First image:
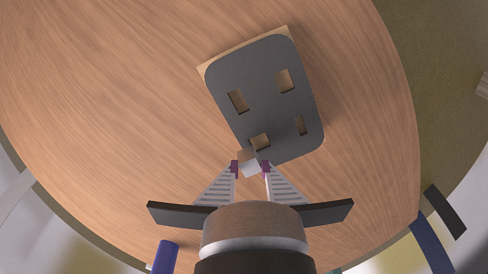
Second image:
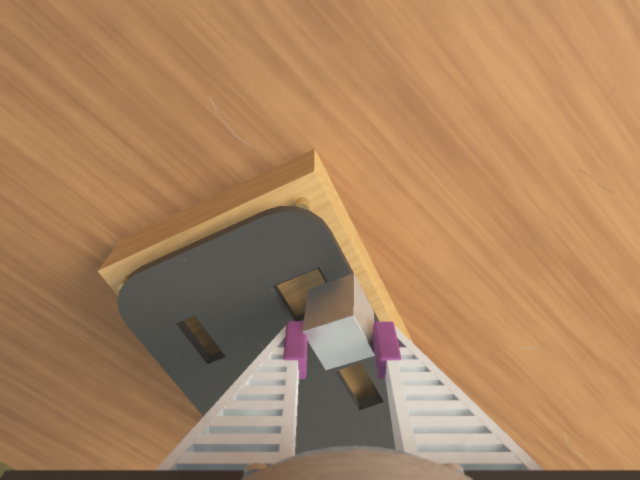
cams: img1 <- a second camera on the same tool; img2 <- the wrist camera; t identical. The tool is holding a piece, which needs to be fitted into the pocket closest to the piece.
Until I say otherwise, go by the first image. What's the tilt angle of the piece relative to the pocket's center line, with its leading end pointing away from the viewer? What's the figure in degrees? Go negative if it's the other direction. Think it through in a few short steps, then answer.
If it were straight, the piece would be seen about 35° from end-on
It's seen about 34° from end-on
Its tail end leans 35 - 34 = 1° toward the viewer, so its leading end points away from the viewer
=> 1

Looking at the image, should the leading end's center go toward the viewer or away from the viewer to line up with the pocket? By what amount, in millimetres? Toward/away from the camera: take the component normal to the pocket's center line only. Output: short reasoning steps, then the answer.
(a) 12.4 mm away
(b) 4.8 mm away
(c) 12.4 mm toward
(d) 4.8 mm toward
The first image: leading end at [248, 154], pocket at [260, 143]
The second image: leading end at [341, 299], pocket at [306, 298]
Let g be the gap along the axis, d the offset away from the first image's camera, and s the offset to the right in the first image
s ≈ -12.2 mm
In the first image it looks 8.5 mm out along the axis: 0.53 g + 0.84 d + 0.06 s = 8.5
In the second image it looks 0.1 mm out along the axis: 0.57 g - 0.81 d + 0.13 s = 0.1
Solving: g = 9.8 mm, d = 4.8 mm
=> d

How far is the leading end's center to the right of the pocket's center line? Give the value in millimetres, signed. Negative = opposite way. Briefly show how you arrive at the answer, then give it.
Leading end at [248, 154], pocket at [260, 143]
Gap along the axis ≈ 9.7 mm
Pushed straight in, it lands at [248, 148]
Its miss has a component of 12.7 px to the left
Scale that way ≈ 1.04 px/mm
Offset = 12.7 / 1.04 = 12.2 mm
=> -12.2

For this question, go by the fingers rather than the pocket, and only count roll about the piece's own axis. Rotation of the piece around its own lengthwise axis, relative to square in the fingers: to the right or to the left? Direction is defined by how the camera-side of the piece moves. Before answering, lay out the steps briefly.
Across its leading end, its midline runs from [240, 157] to [256, 151]
Square in the fingers, that would run from [239, 154] to [256, 154]
So it's rolled about 25° to the left
=> left
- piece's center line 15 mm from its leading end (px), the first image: [249, 164]
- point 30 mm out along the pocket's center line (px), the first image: [263, 162]
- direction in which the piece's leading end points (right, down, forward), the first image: [-0.07, -0.44, 0.90]
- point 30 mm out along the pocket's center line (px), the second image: [303, 357]
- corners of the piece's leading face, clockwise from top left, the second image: [308, 288], [354, 273], [373, 310], [329, 324]
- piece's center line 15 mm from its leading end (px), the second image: [339, 330]
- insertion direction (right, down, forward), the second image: [0.00, -0.47, 0.88]
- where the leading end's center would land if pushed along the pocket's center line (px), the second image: [340, 283]

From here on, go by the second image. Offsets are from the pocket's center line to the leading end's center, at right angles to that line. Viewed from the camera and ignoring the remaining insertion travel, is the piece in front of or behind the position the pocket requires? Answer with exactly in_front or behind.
in_front
